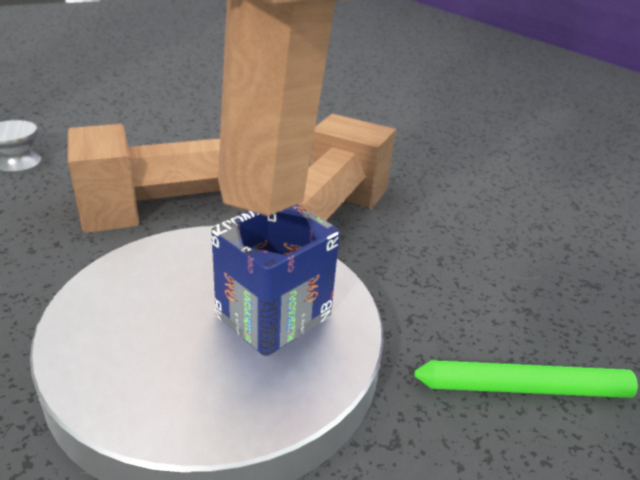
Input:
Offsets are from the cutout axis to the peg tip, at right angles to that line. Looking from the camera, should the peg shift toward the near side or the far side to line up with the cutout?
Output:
Far side
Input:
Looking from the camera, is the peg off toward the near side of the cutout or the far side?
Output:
Near side
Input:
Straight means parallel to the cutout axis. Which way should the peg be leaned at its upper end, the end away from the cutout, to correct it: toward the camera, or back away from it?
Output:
Back away from it
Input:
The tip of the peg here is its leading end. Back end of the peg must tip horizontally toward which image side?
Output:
Left
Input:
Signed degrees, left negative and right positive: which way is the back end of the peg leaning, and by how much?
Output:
+5°
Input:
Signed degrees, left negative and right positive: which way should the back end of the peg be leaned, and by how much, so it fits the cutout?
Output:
-5°
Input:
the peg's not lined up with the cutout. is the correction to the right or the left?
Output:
to the right
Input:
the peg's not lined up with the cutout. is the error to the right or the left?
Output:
to the left
